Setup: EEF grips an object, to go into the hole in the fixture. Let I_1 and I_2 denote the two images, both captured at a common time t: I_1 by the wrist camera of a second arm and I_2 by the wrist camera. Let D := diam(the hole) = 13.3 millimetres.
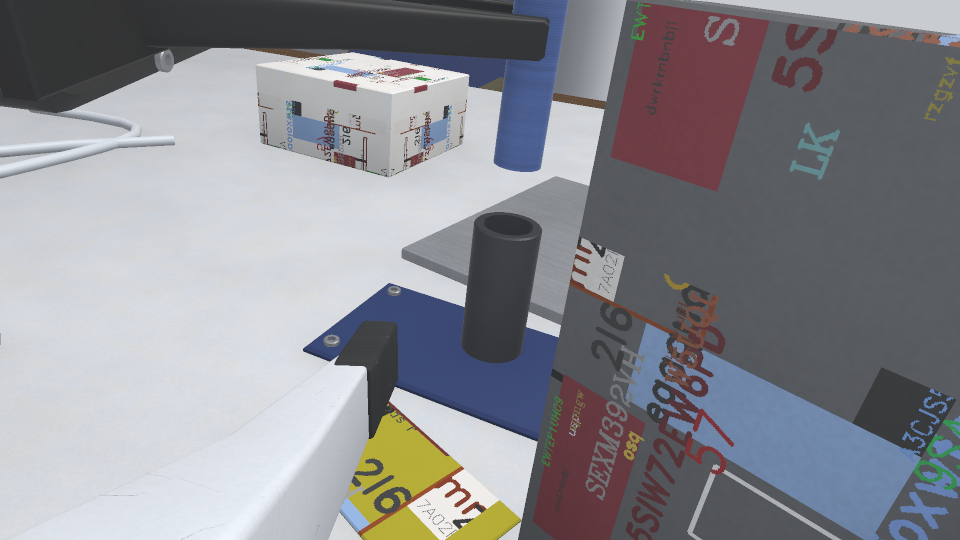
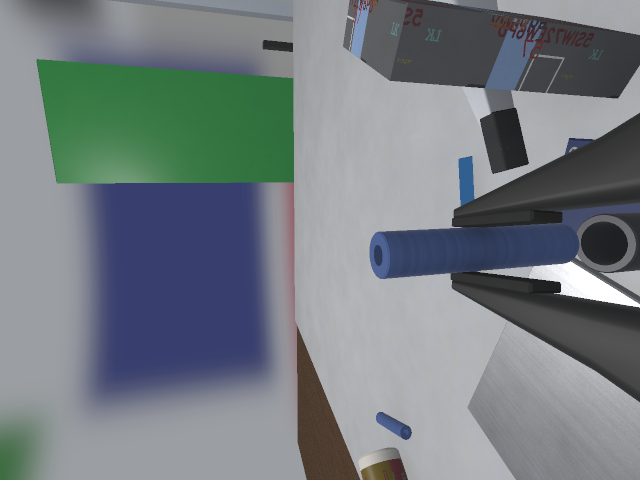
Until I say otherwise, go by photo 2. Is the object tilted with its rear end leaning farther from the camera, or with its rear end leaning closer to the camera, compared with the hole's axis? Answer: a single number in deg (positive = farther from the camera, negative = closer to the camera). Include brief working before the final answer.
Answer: If it were straight, the object would be seen about 40° from end-on
It's seen about 41° from end-on
Its rear end leans 41 - 40 = 1° farther from the camera, so its leading end points closer to the camera
Answer: 1
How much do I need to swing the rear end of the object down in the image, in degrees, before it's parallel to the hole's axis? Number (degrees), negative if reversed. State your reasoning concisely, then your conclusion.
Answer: Leading end at (559, 243)
50 mm back along its center line: (402, 253)
If it were straight, that would be at (402, 253)
The difference has a component of 0.4 px down in the image
At about 3.96 px/mm, that's 0.4 / 3.96 = 0.1 mm
Its rear end leans asin(0.1 / 50) = 0° that way
Answer: 0
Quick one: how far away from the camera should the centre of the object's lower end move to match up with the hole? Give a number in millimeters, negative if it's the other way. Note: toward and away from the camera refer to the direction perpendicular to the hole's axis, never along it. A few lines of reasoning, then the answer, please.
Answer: Photo 2: leading end at (559, 243), hole at (602, 243)
Photo 1: leading end at (517, 164), hole at (508, 224)
Let g be the gap along the axis, d the offset away from photo 2's camera, and s the offset downward in photo 2
s ≈ -0.8 mm
In photo 2 it looks 9.7 mm out along the axis: 0.58 g + 0.81 d = 9.7
In photo 1 it looks 15.0 mm out along the axis: 0.92 g + 0.04 d + 0.38 s = 15.0
Solving: g = 16.6 mm, d = 0.1 mm
Answer: -0.1
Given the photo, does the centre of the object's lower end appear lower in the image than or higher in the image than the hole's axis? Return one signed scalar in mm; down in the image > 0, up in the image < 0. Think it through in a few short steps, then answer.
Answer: Leading end at (559, 243), hole at (602, 243)
Gap along the axis ≈ 16.6 mm
Pushed straight in, it lands at (602, 240)
Its miss has a component of 2.7 px up in the image
Scale that way ≈ 3.32 px/mm
Offset = 2.7 / 3.32 = 0.8 mm
Answer: -0.8
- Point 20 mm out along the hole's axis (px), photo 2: (550, 246)
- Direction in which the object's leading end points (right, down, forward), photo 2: [0.97, -0.05, 0.24]
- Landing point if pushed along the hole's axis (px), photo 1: (508, 226)
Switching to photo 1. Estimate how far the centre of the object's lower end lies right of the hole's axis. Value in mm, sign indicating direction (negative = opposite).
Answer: 0.1
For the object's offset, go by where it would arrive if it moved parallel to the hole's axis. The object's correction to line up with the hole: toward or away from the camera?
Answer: Away
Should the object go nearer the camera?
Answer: No
